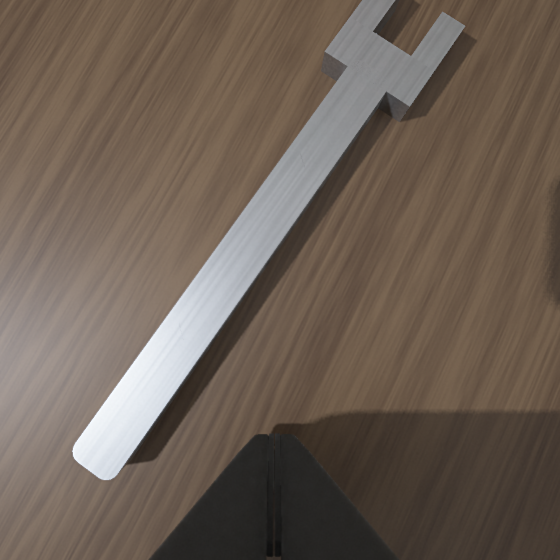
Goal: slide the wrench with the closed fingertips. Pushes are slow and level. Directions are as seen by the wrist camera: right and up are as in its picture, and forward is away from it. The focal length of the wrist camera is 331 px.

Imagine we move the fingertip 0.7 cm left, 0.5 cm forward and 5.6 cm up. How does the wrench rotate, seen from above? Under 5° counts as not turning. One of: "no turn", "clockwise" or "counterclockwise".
clockwise

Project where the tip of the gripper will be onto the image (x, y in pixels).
[251, 240]
